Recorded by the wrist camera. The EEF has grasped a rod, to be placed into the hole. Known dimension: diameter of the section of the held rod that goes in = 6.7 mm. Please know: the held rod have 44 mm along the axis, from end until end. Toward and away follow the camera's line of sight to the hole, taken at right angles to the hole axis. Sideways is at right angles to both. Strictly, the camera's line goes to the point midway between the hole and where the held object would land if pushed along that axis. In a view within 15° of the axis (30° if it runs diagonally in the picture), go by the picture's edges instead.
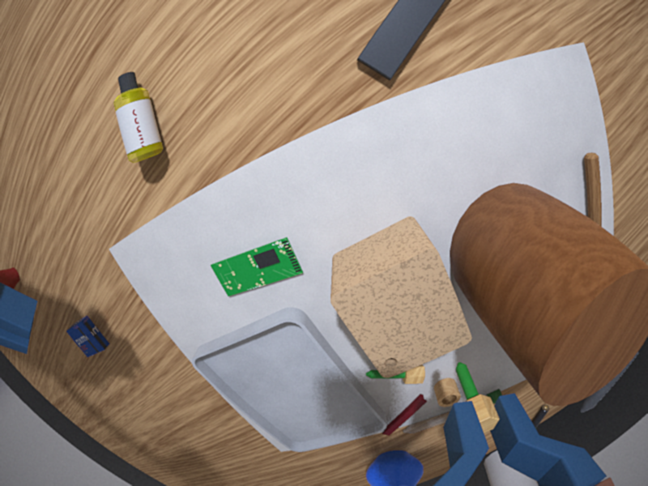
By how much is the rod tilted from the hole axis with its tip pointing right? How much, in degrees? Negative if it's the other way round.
0
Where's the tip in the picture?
(459, 363)
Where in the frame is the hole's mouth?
(390, 362)
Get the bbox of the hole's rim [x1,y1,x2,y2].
[384, 358, 397, 367]
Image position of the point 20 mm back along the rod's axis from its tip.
(469, 389)
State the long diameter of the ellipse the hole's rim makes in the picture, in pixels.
13
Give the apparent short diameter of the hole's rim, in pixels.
9
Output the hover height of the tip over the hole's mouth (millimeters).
5.3
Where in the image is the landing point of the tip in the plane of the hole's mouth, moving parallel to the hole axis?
(456, 356)
